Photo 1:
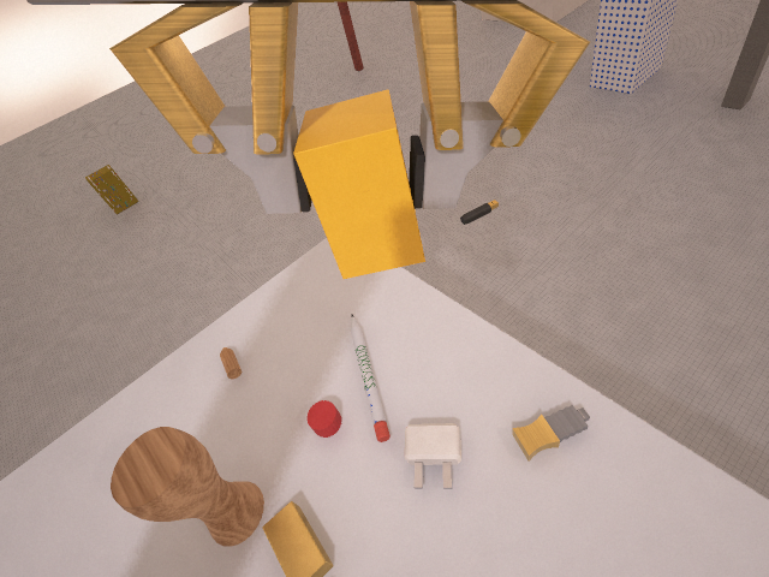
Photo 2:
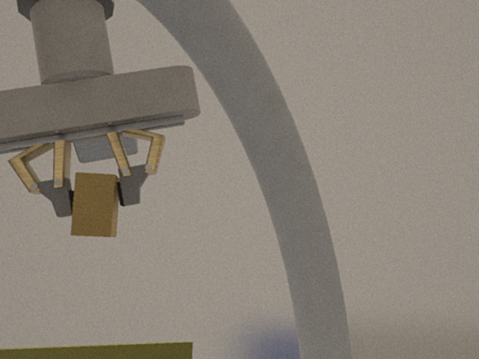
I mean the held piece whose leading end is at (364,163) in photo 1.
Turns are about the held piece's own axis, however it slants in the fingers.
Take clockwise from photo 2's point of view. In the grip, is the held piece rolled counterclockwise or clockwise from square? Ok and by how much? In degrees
Clockwise, 13°
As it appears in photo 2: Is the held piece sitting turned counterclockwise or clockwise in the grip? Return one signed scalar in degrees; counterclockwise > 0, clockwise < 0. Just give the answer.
-13
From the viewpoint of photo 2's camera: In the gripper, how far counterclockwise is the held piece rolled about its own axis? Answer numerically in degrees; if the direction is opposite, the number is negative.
-13
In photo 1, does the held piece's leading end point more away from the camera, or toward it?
Away
